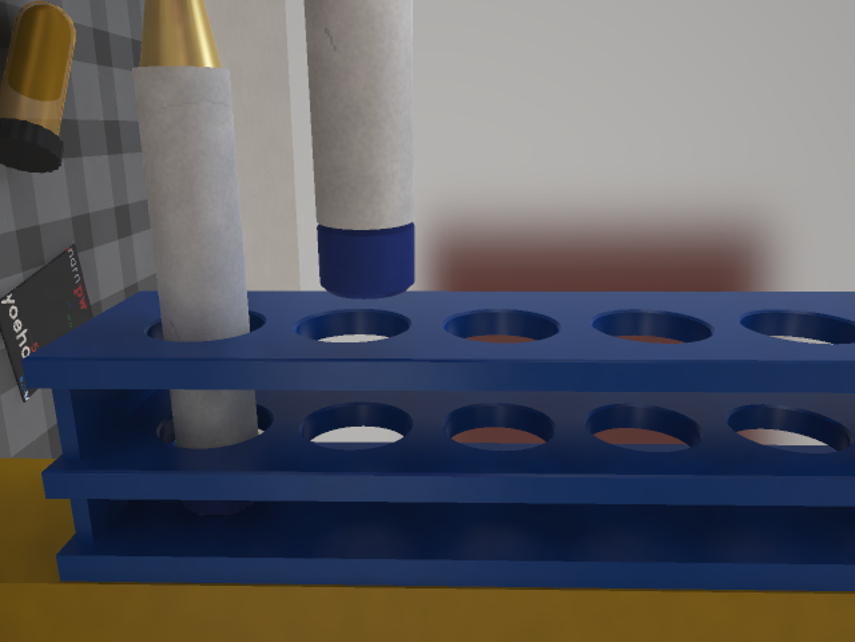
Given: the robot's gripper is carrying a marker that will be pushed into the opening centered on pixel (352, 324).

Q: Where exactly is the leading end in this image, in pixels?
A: (367,286)

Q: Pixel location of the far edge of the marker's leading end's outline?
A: (367,275)

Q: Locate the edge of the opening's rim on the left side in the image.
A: (296,326)

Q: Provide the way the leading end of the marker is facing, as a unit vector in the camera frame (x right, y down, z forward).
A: [0.00, 0.94, 0.34]

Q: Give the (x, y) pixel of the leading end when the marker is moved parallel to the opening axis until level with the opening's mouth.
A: (369,345)

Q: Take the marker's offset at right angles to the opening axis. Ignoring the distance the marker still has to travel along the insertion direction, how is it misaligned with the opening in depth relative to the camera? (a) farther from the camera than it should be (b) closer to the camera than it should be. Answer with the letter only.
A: b

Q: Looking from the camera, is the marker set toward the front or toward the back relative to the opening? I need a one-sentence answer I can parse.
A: It is set toward the front.

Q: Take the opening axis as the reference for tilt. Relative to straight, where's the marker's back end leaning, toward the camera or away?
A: It's leaning toward the camera.

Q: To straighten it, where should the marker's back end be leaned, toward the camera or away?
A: It should be leaned away from the camera.

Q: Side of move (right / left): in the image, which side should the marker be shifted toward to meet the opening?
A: Left

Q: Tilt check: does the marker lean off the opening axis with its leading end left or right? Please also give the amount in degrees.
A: right, 0.2°

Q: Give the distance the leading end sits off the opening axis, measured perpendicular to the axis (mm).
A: 13.0 mm
